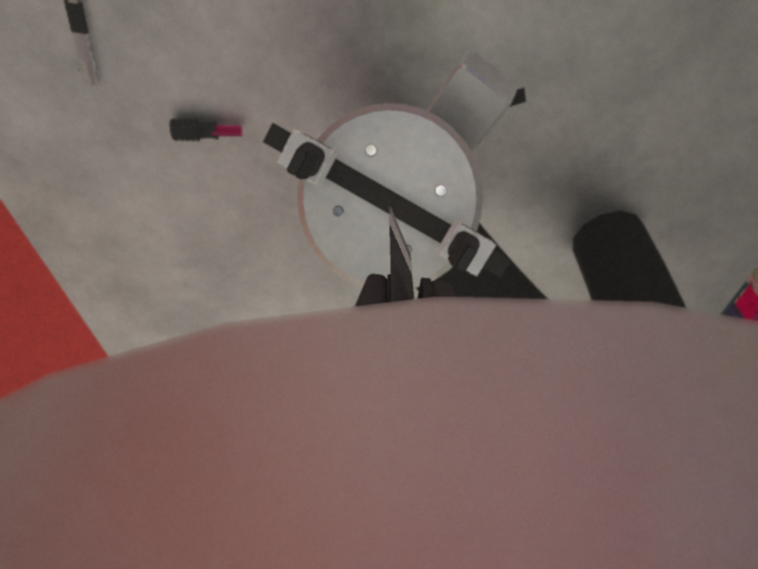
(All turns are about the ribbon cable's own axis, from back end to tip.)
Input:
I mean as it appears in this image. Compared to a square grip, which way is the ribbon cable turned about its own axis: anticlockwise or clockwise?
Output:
anticlockwise

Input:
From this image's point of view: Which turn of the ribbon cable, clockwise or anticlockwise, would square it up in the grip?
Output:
clockwise
